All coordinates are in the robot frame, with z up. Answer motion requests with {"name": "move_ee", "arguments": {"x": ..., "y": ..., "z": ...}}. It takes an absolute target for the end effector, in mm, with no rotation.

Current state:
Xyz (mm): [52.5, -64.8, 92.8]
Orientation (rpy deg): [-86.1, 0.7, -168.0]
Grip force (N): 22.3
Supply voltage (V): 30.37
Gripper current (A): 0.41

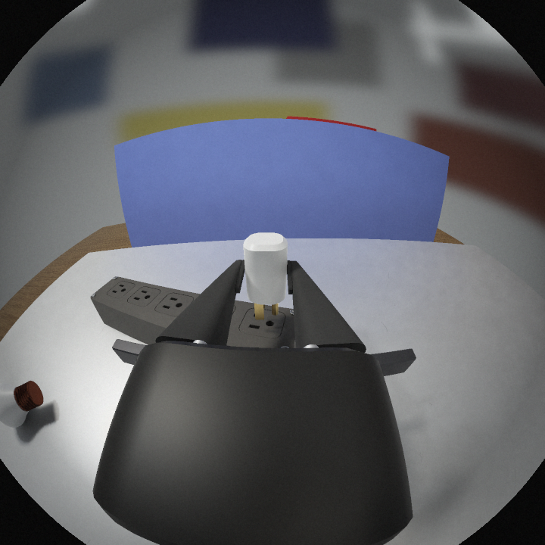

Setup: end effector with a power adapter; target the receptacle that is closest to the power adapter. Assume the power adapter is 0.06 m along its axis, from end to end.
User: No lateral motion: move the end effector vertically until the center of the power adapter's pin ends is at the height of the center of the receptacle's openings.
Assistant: {"name": "move_ee", "arguments": {"x": 52.5, "y": -64.8, "z": 82.0}}
